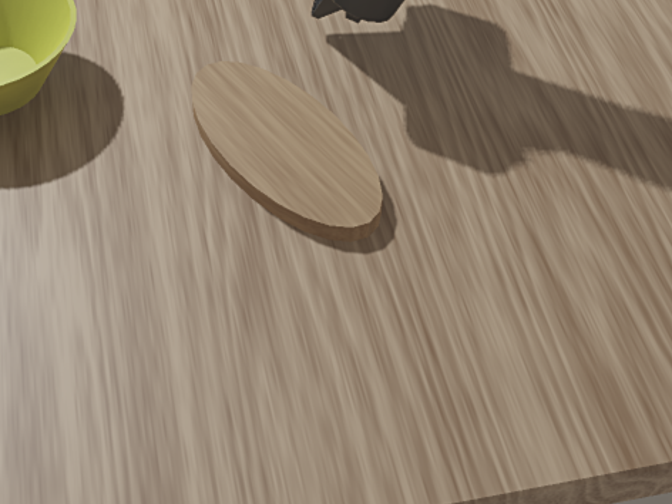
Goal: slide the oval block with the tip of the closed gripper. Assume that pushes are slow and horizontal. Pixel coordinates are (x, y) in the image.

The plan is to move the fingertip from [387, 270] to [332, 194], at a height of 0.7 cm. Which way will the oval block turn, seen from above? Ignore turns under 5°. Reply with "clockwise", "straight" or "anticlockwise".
straight
